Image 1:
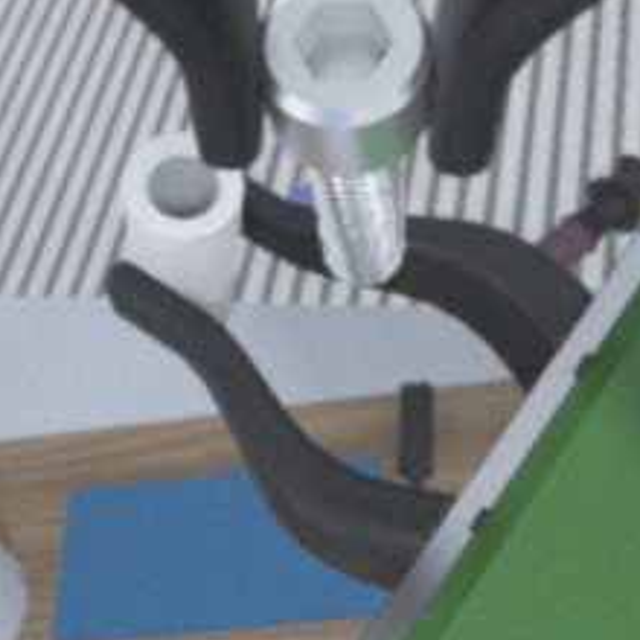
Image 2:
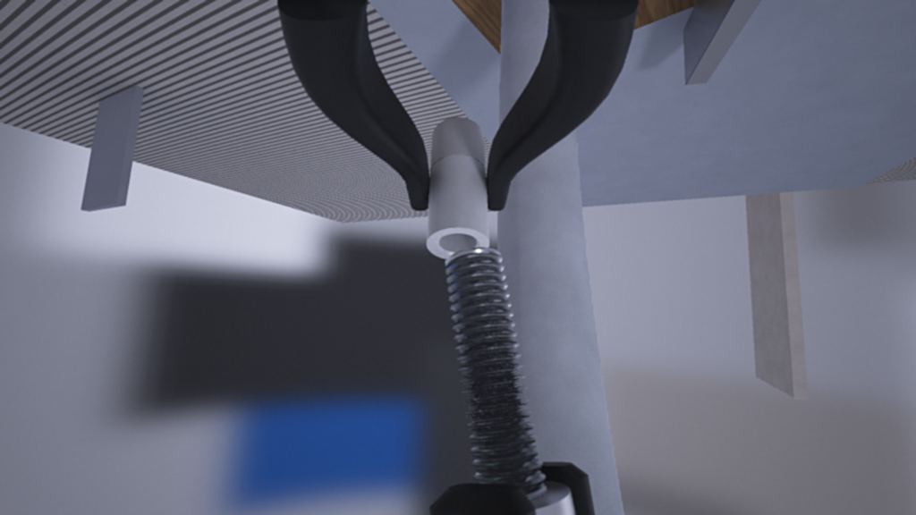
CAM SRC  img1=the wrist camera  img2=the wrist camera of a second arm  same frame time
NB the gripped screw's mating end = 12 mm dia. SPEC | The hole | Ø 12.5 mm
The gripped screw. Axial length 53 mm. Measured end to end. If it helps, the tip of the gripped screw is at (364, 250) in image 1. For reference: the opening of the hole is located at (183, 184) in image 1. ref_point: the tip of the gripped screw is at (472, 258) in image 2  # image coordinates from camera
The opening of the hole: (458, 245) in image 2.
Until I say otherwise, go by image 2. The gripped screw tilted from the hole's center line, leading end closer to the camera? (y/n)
Yes
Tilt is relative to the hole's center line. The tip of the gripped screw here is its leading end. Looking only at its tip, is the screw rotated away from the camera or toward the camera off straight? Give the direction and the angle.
Toward the camera, 7.4°
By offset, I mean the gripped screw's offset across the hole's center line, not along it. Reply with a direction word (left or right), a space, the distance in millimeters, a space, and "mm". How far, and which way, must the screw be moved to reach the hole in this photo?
left 4 mm
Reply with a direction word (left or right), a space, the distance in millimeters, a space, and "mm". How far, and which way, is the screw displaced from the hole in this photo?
right 4 mm
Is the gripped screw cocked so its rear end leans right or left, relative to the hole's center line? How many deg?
7.5° right
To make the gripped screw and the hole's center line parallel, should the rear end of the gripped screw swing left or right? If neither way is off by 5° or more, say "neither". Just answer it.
Left
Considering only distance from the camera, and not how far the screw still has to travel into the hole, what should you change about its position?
Move it farther from the camera
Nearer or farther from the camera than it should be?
nearer
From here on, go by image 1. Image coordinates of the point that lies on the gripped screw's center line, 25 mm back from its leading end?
(356, 170)
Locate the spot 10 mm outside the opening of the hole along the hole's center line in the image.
(182, 154)
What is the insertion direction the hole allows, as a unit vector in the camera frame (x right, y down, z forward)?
[-0.10, 0.33, 0.94]
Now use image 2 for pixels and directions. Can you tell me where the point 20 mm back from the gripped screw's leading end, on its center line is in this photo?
(489, 358)
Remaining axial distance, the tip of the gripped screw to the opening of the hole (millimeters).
25 mm
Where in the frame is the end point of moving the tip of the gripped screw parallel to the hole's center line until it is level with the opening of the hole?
(470, 167)
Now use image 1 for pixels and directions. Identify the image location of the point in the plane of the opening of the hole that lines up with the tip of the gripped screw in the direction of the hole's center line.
(343, 315)
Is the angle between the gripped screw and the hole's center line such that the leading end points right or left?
Right
